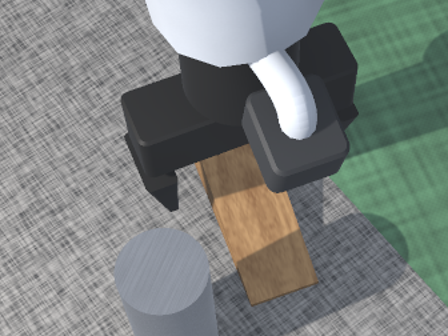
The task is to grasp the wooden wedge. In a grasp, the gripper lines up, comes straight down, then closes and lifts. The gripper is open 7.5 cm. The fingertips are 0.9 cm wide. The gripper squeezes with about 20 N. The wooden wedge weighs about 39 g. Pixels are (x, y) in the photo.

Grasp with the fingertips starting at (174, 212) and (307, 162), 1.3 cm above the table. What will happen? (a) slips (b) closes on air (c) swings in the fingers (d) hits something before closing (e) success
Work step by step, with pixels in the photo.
Way in: clear.
The fingers overlap it by 1.3 cm from their tips.
Width at the pads: 3.6 cm
Once gripped, the pads press on it head-on.
Weight: about 39 g
Center of mass: (244, 188), 0.1 cm horizontally from the middle of where it's gripped
The pads can hold that.
Answer: e
